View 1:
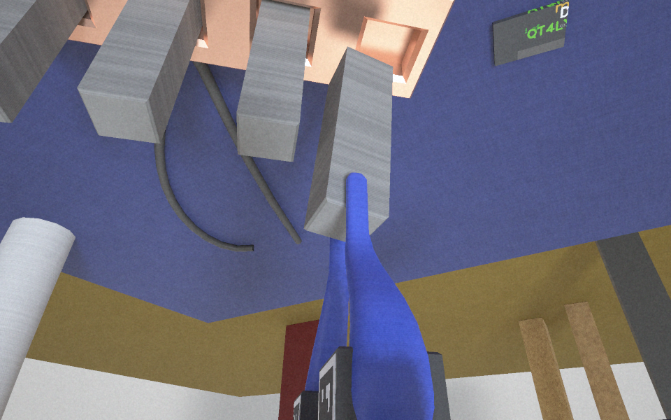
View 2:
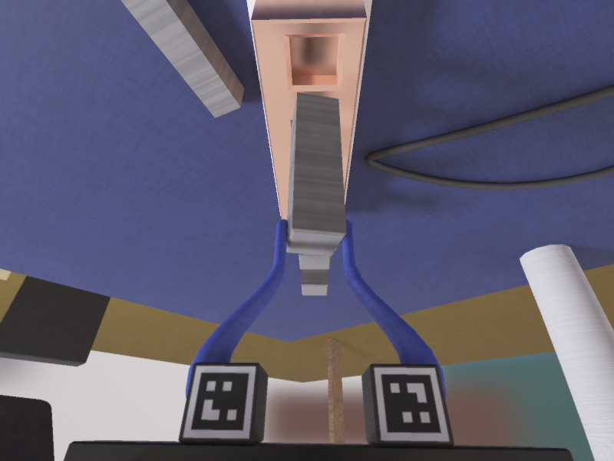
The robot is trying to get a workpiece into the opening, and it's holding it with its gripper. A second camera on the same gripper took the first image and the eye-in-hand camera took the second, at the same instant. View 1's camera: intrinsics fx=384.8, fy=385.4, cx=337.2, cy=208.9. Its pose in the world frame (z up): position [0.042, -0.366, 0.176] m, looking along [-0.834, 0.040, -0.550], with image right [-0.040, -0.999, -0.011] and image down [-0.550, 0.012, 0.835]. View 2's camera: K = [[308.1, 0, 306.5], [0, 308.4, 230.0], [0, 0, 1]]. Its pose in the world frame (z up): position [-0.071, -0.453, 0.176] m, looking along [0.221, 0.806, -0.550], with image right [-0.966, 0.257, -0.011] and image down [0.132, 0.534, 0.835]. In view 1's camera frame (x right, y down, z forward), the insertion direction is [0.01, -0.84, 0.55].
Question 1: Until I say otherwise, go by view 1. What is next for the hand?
Swing the workpiece's back end 5° right, pivoting on its tip. Twist it 11° counterclockwise, as seen from its back end. Shift the workpiece 10.9 mm right and 4.0 mm farther from the camera. Then slide it straight in.
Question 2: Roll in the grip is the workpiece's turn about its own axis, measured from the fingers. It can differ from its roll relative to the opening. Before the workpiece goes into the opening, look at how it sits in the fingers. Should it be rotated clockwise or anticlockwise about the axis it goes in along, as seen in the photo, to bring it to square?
It should be rotated anticlockwise.
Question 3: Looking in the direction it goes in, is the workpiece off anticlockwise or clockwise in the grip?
clockwise
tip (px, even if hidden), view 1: [359, 74]
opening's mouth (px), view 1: [386, 52]
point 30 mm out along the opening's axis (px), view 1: [391, 103]
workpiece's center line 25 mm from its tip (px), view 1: [355, 120]
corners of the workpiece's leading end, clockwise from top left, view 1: [348, 47], [389, 66], [369, 98], [331, 82]
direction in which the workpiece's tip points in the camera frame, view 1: [0.10, -0.82, 0.56]
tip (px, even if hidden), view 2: [314, 111]
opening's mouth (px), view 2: [314, 64]
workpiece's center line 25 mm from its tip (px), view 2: [314, 153]
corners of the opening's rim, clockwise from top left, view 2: [289, 39], [340, 38], [337, 87], [292, 87]
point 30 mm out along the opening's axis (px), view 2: [314, 105]
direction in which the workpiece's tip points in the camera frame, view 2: [0.01, -0.88, 0.47]
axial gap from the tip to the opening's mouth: 17.2 mm
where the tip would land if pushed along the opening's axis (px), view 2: [314, 89]
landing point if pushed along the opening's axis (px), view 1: [359, 46]
